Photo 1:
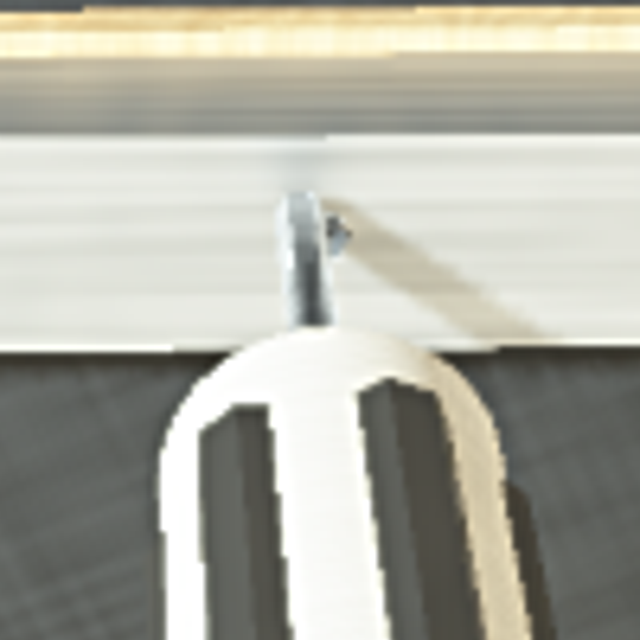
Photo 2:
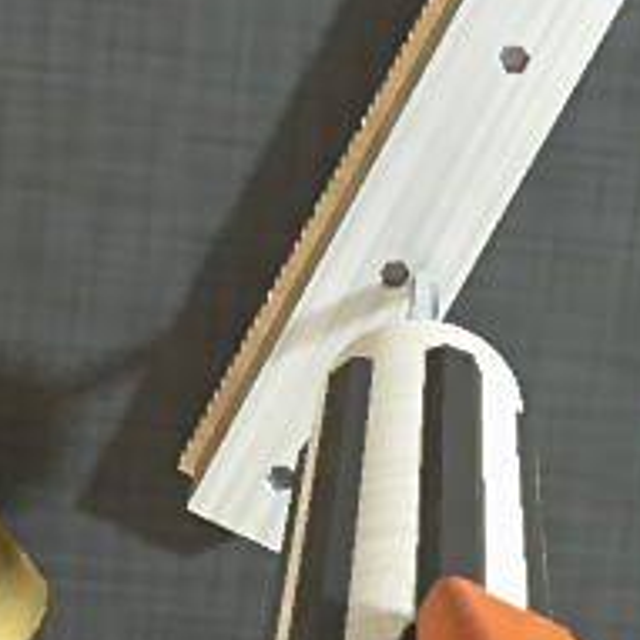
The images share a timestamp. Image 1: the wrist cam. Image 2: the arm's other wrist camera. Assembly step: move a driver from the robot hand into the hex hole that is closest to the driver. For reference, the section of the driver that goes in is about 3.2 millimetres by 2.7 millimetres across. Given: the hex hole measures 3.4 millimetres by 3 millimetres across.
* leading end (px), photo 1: (299, 211)
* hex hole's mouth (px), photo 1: (322, 238)
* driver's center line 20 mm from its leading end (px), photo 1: (317, 365)
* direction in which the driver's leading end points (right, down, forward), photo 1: [-0.08, -0.59, 0.80]
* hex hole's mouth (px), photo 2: (394, 275)
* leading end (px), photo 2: (424, 282)
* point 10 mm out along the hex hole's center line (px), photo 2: (395, 304)
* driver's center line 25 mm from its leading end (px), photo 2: (420, 377)
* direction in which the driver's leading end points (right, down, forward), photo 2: [0.04, -0.30, 0.95]
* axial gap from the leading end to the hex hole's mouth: 2 mm
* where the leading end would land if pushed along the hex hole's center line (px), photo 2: (423, 276)
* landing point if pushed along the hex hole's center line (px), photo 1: (300, 197)

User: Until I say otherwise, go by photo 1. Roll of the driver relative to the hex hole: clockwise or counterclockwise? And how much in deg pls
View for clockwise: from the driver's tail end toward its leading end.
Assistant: Hard to tell from this view: somewhere between 9 degrees clockwise and 20 degrees counterclockwise. A closer look or another angle would help.

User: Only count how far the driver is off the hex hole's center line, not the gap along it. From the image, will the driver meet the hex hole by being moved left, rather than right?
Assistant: No

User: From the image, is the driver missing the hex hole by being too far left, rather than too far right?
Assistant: Yes

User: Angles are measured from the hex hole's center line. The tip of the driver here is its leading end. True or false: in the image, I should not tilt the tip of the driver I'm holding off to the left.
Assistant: True

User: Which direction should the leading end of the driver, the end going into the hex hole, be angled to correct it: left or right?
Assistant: right

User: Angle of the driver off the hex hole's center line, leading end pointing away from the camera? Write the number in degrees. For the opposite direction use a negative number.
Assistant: 0

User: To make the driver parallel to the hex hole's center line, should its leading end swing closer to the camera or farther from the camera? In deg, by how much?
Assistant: 0 degrees
